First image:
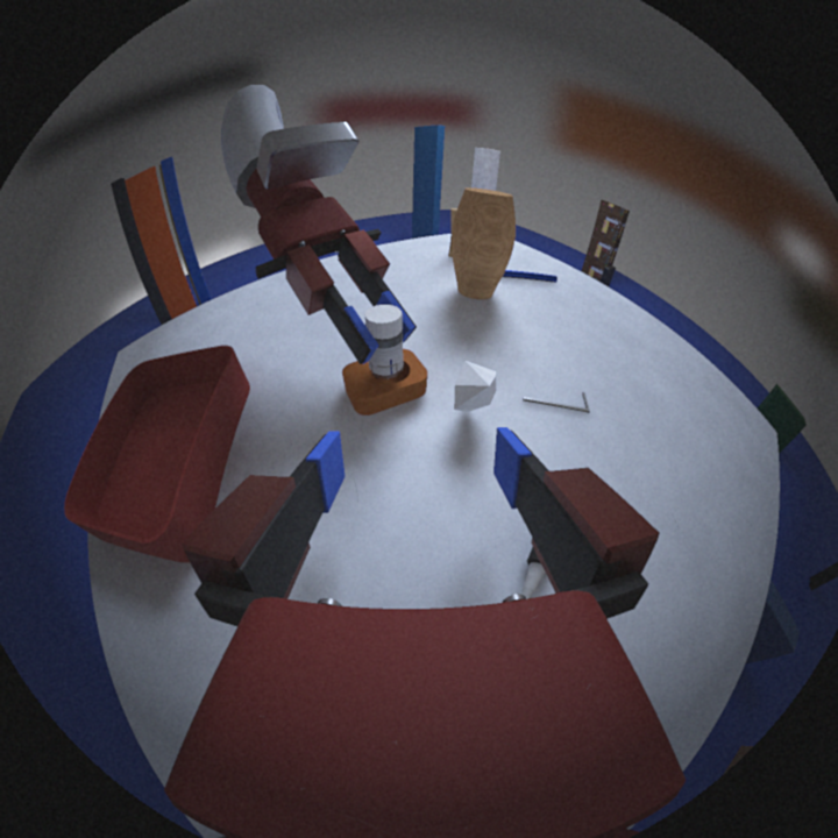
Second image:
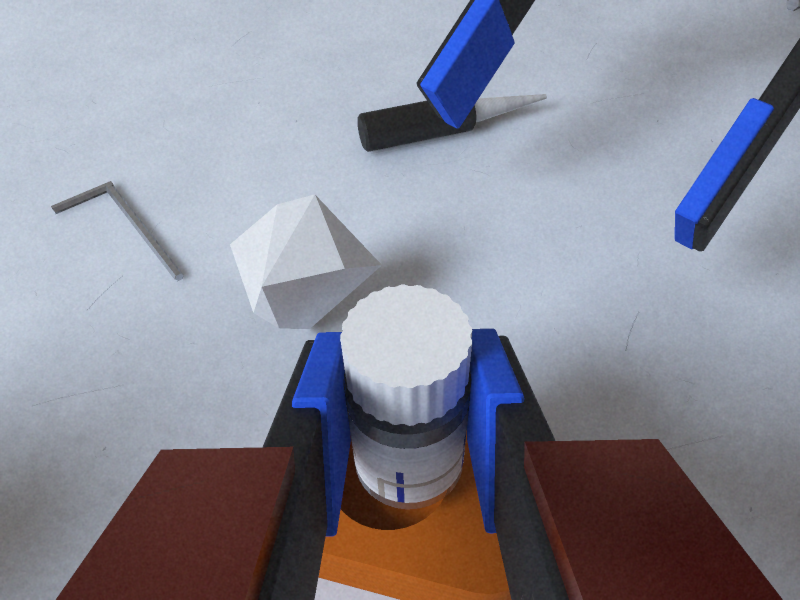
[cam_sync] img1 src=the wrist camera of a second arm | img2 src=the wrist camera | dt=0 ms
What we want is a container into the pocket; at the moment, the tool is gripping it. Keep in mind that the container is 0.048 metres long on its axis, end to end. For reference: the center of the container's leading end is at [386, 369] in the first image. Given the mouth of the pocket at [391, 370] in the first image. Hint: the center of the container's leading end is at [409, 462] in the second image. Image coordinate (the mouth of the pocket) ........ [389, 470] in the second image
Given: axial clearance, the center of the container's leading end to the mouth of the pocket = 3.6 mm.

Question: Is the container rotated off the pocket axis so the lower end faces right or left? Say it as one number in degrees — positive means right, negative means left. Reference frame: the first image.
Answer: 0
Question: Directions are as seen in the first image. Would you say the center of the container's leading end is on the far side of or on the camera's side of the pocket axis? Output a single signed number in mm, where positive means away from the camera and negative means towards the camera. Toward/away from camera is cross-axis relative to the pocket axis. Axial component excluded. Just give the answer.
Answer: -3.0
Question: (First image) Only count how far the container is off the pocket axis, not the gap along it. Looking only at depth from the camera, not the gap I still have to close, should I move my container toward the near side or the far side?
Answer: Toward the far side.
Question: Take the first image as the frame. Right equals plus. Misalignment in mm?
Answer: -3.8 mm
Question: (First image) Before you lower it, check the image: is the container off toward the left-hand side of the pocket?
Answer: Yes
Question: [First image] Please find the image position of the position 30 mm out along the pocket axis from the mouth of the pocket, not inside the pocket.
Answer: [390, 337]
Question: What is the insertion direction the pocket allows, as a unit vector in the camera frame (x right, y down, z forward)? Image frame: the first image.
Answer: [-0.02, 0.64, 0.77]
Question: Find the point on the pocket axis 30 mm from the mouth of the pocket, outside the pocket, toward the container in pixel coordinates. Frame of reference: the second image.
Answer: [384, 399]
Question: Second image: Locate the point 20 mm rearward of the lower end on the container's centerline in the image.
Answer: [408, 415]
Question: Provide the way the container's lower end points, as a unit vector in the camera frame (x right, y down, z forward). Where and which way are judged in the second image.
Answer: [0.02, 0.66, 0.75]
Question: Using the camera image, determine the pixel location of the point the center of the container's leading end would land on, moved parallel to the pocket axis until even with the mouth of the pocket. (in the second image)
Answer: [409, 469]
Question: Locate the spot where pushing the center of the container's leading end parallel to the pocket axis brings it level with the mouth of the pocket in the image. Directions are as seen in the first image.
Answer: [386, 372]
